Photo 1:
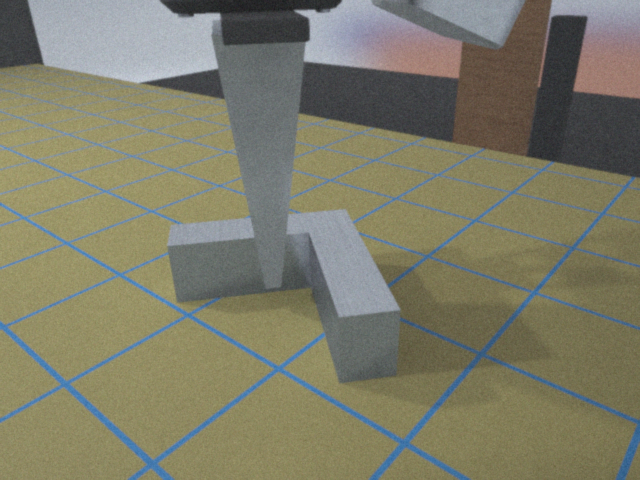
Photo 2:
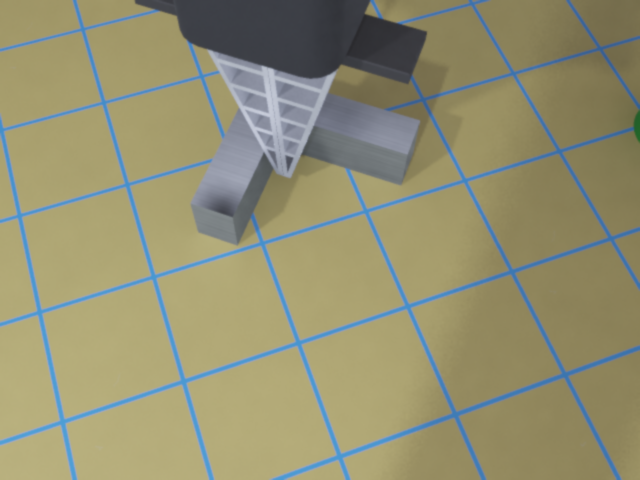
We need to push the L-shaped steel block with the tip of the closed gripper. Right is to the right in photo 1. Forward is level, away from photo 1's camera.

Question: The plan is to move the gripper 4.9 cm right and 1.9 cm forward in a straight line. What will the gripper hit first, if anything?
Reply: The L-shaped steel block
